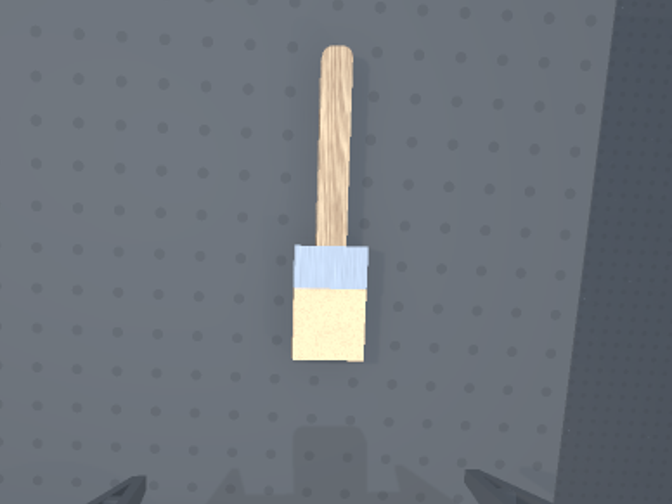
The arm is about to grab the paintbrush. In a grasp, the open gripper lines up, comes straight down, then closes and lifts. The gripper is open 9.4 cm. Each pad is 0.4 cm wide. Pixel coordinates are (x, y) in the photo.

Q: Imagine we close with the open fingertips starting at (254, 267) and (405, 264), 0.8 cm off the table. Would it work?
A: Yes
